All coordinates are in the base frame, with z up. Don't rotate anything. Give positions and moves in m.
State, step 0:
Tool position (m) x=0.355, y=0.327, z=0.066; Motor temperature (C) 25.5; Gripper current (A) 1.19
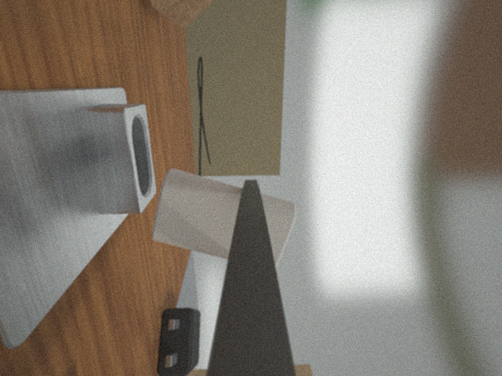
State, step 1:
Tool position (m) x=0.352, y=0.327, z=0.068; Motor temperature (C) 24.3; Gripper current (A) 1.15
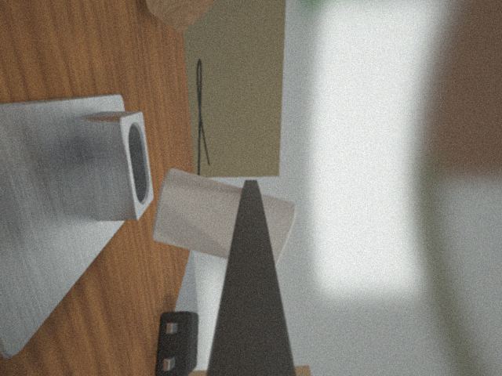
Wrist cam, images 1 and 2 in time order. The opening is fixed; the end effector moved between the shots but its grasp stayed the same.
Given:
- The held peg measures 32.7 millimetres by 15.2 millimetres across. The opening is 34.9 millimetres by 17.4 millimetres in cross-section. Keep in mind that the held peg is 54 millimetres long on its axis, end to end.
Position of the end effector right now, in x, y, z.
x=0.352, y=0.327, z=0.068
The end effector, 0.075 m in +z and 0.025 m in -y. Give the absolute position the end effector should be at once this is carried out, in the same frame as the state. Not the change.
x=0.352, y=0.302, z=0.143
